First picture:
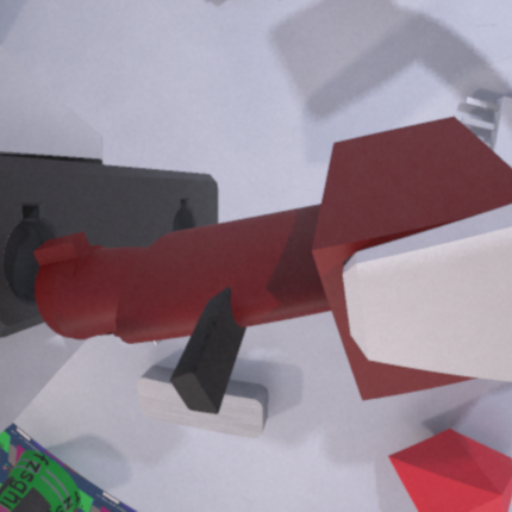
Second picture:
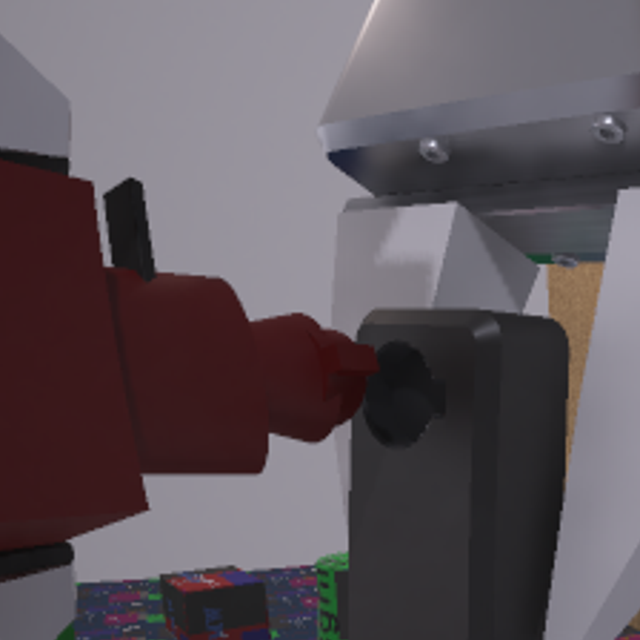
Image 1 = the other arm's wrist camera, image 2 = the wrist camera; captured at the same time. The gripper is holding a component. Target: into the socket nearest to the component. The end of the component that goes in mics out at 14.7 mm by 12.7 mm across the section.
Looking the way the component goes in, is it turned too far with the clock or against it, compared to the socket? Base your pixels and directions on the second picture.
Against it
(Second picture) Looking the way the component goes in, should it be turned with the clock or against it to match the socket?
With it
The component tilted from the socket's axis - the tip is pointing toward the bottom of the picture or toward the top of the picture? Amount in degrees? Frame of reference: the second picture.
Up, 0.6°
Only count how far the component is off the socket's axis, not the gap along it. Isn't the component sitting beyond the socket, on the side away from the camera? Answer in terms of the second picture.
Yes
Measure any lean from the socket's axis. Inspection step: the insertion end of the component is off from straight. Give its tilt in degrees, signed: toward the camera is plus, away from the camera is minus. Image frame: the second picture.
-12.3°
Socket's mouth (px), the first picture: (35, 260)
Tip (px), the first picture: (63, 295)
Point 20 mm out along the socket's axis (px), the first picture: (130, 271)
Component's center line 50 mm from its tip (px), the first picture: (404, 233)
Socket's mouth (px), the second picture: (396, 395)
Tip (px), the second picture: (330, 378)
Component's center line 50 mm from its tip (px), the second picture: (9, 362)
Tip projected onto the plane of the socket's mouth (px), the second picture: (374, 380)
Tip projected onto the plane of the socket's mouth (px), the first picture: (30, 289)
